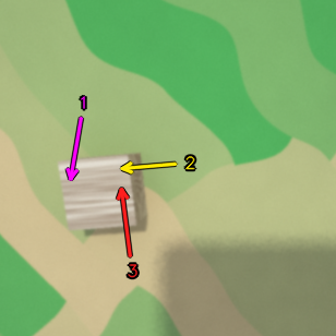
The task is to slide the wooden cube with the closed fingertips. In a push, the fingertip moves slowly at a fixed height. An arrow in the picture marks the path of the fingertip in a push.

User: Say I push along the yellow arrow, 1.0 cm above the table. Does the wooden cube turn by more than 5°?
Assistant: Yes
